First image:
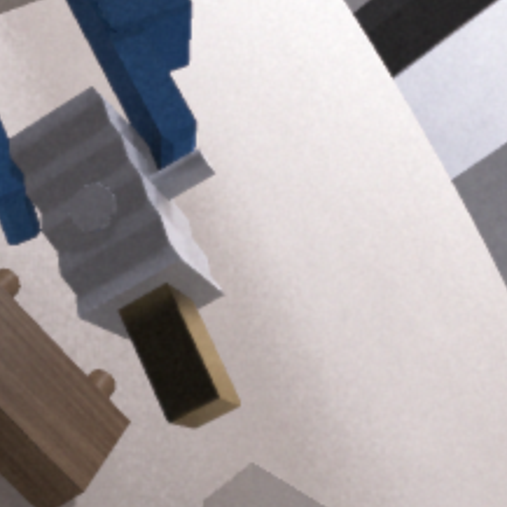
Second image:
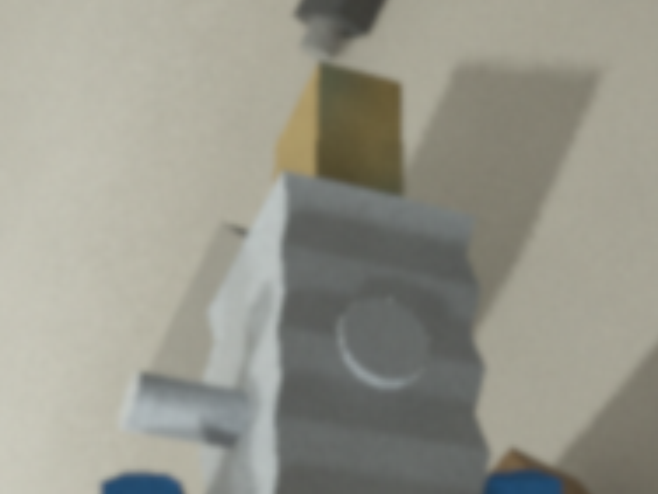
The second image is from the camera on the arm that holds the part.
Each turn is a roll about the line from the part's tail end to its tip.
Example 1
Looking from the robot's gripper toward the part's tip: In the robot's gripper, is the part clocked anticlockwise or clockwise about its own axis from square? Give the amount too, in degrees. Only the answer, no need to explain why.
22° clockwise
